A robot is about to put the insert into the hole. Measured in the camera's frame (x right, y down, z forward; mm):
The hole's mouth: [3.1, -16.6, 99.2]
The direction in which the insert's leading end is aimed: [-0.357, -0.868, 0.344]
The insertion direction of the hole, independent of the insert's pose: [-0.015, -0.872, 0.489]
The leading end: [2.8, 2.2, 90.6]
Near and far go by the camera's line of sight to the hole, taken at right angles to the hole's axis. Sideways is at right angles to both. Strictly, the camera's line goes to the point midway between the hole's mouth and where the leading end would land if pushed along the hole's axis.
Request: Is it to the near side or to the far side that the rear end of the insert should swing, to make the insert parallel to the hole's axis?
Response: Near side
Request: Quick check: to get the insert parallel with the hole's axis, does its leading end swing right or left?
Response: Right
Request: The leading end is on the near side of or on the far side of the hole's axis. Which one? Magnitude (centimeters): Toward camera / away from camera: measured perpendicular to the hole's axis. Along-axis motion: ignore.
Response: 0.2 cm to the far side
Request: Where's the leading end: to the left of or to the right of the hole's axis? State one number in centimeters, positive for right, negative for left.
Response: -0.1
